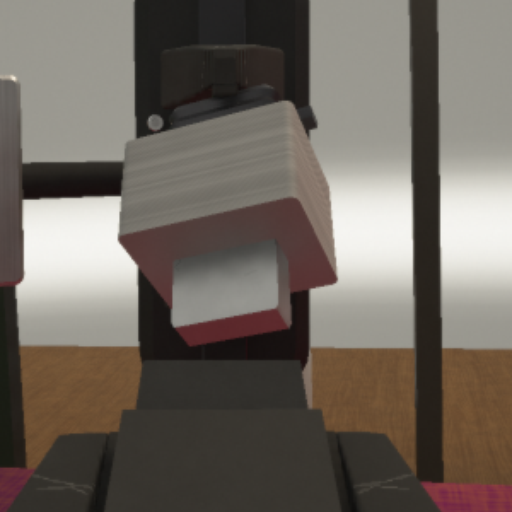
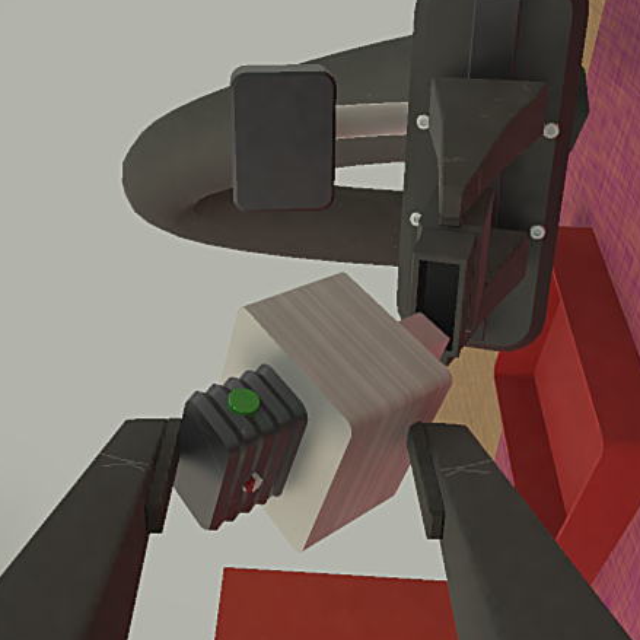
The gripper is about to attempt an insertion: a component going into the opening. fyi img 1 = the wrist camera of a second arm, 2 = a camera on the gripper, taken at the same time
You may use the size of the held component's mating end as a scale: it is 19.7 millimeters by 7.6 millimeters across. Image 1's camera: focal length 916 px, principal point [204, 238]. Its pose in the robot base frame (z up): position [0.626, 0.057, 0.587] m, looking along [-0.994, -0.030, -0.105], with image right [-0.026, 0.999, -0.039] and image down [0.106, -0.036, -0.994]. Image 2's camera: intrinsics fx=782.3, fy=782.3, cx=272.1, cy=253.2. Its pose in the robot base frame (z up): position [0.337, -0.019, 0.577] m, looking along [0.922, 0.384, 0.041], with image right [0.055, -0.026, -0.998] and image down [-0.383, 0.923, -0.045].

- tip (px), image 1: [231, 328]
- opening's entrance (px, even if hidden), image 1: [221, 392]
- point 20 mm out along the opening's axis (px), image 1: [221, 331]
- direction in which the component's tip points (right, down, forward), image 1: [-0.01, 0.81, -0.59]
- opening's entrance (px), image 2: [435, 306]
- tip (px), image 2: [419, 360]
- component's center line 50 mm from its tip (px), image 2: [202, 464]
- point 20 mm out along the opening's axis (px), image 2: [421, 349]
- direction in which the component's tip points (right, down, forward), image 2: [0.78, -0.24, 0.58]
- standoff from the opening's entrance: 21.3 mm
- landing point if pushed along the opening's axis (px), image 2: [435, 313]
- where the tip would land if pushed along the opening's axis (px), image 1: [233, 392]

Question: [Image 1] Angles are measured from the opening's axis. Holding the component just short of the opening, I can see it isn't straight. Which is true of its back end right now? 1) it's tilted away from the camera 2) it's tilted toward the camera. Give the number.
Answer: 2

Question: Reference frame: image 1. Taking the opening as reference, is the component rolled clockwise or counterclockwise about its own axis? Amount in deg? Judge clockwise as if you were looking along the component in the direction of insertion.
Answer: clockwise, 20.0°

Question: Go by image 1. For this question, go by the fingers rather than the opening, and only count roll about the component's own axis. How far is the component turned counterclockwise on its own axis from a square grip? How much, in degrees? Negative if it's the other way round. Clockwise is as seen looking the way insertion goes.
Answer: -19.7

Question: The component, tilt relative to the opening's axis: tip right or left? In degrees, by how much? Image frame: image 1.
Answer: left, 0.7°
